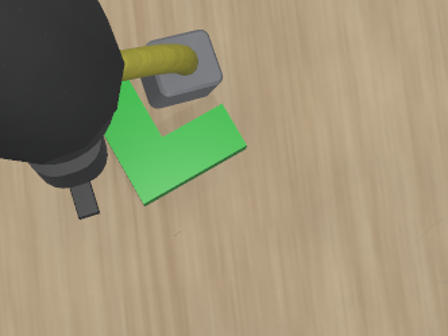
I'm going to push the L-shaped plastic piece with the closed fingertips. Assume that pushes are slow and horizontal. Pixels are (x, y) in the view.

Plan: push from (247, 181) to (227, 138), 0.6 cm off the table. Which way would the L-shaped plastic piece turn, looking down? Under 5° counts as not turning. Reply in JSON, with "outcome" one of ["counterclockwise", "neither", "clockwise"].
{"outcome": "counterclockwise"}
